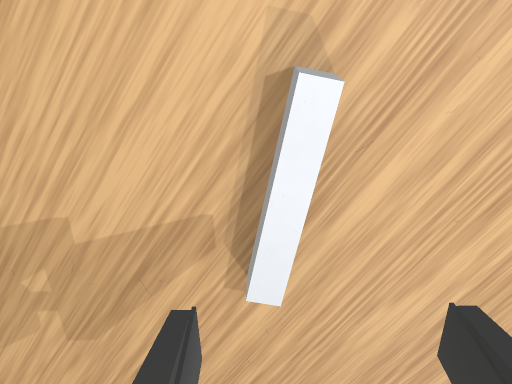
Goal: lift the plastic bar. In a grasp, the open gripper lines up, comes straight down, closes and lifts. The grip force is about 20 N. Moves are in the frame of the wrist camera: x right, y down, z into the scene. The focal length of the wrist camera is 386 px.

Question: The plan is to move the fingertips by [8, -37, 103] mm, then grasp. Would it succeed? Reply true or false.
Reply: true

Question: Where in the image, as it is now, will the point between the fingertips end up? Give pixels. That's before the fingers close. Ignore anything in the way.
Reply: [302, 188]

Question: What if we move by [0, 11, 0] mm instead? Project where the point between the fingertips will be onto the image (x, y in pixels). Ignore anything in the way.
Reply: [320, 374]

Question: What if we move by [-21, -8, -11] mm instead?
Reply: [234, 315]

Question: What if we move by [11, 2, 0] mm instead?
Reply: [361, 338]

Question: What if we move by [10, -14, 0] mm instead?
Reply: [357, 276]

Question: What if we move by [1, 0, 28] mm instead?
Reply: [309, 300]

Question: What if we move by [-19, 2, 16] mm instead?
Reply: [246, 317]

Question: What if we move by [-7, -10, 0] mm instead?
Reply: [294, 291]
